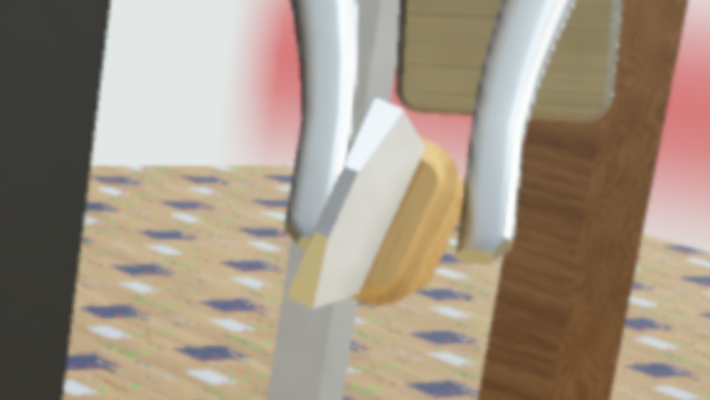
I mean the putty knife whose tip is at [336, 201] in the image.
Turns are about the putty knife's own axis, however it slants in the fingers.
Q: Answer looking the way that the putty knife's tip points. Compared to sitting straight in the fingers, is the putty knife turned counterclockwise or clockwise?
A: counterclockwise

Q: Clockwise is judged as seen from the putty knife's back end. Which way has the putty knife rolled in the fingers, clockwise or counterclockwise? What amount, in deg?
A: 19 deg counterclockwise

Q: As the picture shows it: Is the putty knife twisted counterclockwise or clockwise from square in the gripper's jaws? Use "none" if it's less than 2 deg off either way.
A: clockwise
